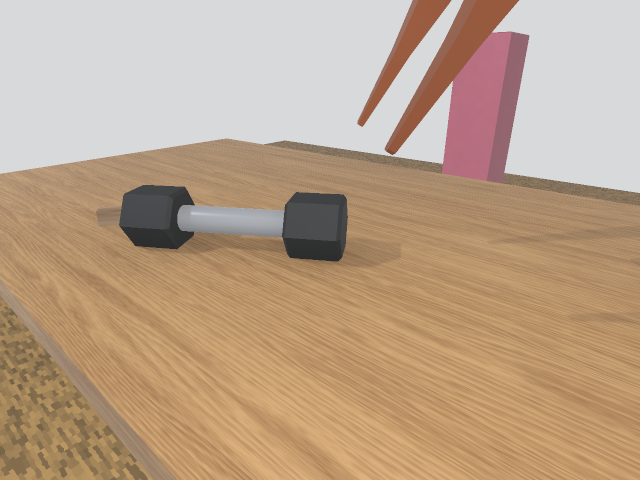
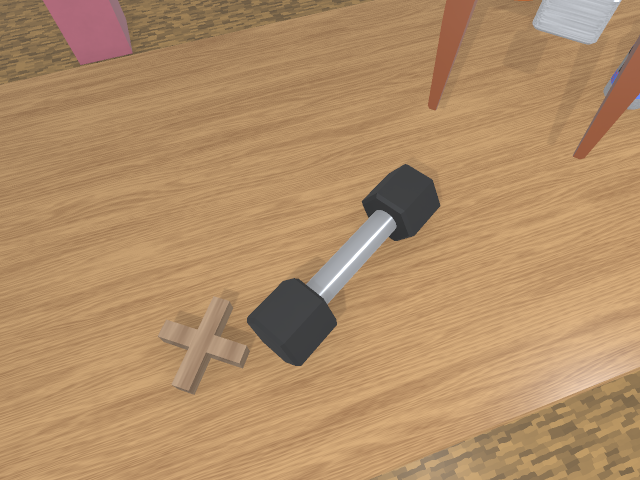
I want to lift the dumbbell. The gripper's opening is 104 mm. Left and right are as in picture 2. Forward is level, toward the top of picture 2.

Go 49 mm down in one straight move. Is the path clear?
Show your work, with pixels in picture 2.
Path of the gripper's tip: [501, 132] to [481, 173]
Height above the table: 110 mm to 61 mm
Nothing is in the way.
Answer: Yes
